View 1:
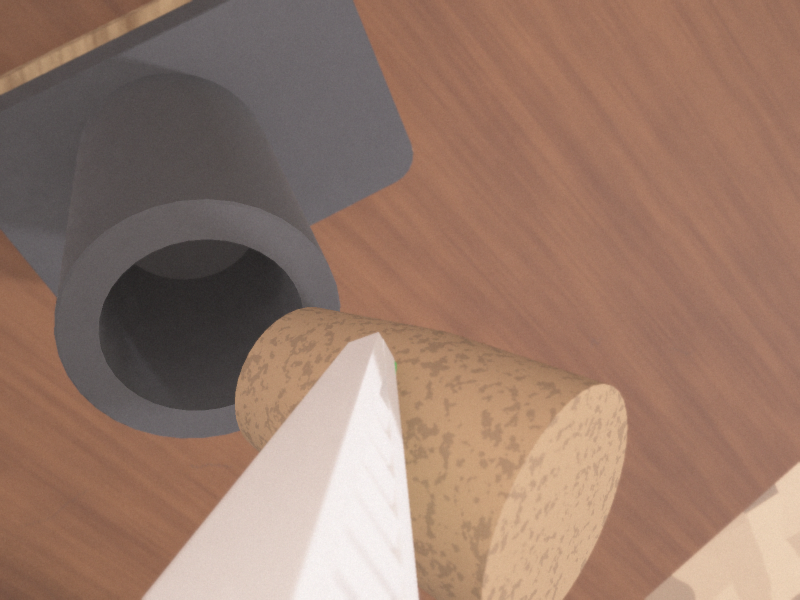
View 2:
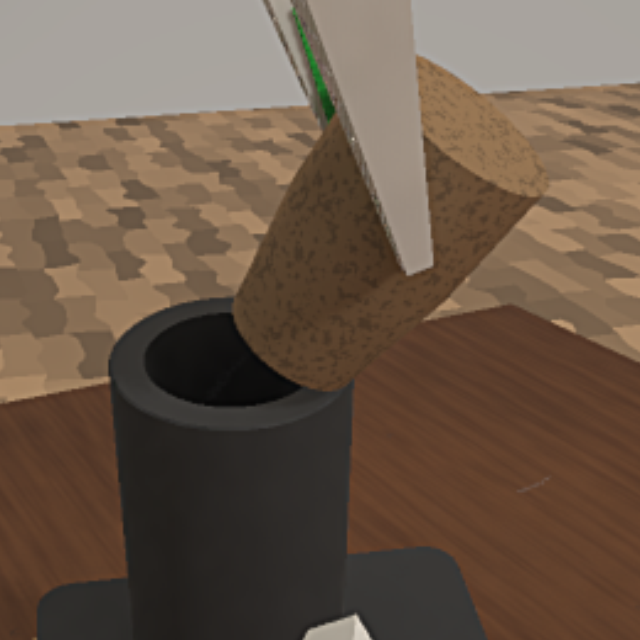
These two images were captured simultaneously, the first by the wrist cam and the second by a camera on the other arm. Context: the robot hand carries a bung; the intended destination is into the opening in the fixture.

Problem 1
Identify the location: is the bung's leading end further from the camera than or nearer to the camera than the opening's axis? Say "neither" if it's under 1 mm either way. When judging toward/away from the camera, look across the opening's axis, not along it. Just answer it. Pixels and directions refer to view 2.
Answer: nearer
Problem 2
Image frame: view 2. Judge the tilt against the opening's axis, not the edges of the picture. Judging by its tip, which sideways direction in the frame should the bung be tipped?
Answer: Right
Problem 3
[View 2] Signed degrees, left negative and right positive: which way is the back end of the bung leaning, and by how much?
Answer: +32°
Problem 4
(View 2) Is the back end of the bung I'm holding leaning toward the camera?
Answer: Yes.
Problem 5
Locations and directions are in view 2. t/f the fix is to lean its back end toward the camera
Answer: false
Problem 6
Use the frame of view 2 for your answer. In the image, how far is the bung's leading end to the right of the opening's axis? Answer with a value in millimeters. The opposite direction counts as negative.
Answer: +10
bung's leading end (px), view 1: (296, 380)
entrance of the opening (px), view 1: (205, 330)
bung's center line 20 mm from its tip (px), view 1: (396, 430)
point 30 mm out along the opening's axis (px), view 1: (227, 459)
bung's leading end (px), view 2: (293, 338)
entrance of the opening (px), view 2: (232, 357)
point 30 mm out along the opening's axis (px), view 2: (228, 196)
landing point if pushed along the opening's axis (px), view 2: (292, 384)
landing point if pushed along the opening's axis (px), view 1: (286, 348)
